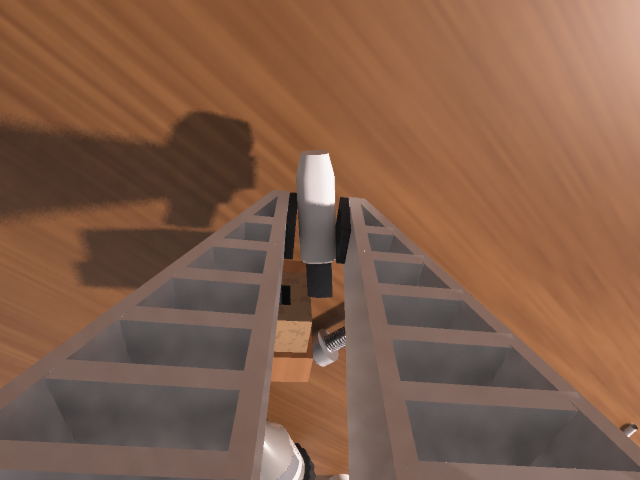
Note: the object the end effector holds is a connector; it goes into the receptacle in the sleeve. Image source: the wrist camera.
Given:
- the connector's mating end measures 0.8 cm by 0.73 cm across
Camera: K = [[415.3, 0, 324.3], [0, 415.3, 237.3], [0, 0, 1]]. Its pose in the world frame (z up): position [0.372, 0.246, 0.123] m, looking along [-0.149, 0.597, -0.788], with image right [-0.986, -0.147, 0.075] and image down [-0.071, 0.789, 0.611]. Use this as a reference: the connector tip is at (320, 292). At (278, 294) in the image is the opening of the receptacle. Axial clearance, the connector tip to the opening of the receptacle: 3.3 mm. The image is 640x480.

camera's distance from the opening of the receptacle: 12.8 cm
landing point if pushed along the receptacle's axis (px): (318, 300)
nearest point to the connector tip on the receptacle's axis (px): (279, 286)
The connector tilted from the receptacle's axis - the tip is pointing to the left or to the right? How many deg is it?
11.0 deg right
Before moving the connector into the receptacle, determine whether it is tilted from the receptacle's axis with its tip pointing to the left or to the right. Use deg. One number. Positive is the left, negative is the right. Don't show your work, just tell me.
-11.0
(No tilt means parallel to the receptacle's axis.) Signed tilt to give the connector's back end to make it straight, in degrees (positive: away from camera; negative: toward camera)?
-18.2°
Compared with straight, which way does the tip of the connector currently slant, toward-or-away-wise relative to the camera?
Toward the camera
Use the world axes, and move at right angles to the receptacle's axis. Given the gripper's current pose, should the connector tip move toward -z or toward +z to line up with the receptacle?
-z
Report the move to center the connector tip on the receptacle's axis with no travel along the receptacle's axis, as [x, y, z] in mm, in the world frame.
[12.3, 0.0, -1.5]
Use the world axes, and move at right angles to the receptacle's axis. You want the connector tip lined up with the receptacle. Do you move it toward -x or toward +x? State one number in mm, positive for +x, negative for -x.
12
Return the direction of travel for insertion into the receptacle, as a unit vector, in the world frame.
[0.00, 1.00, 0.00]
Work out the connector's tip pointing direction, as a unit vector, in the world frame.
[-0.15, 0.93, 0.33]
